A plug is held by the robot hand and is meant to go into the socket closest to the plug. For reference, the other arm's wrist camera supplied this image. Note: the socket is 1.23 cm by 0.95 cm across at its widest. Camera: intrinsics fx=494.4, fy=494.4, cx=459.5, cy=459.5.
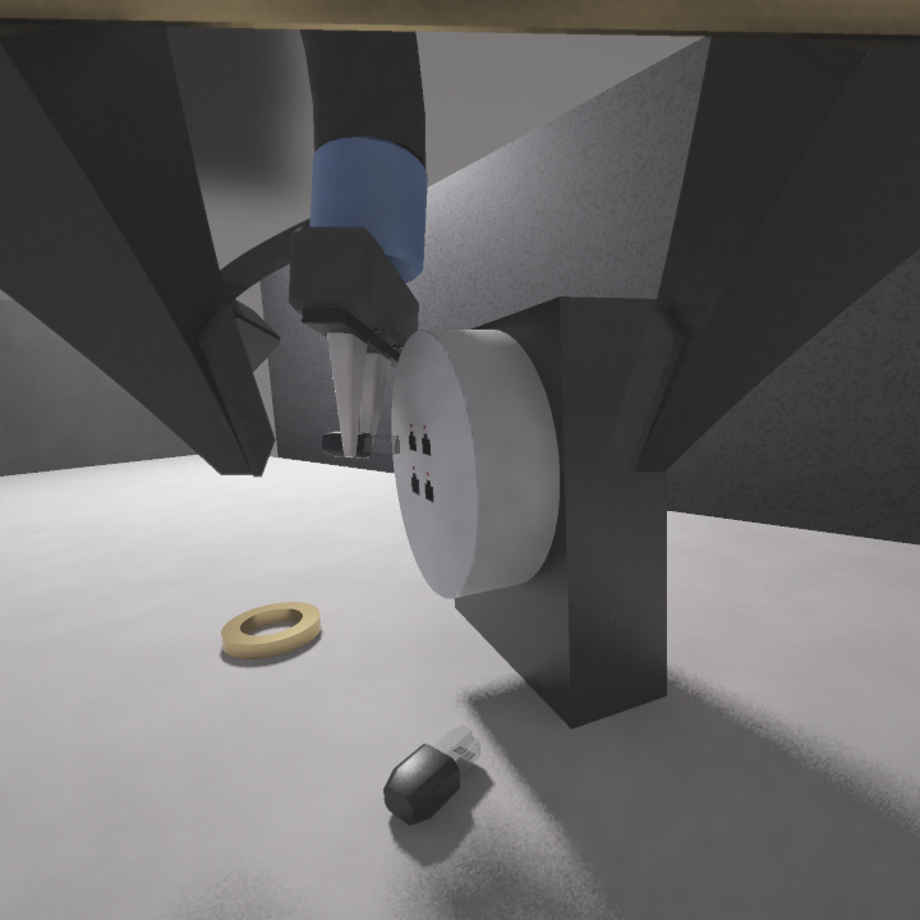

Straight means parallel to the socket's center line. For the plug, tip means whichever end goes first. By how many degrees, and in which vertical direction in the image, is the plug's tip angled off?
8° down
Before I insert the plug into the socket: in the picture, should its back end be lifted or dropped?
Dropped
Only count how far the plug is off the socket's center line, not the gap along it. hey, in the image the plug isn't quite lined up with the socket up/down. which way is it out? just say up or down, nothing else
down
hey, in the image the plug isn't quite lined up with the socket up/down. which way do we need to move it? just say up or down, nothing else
up
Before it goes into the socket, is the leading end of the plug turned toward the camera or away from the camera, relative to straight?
toward
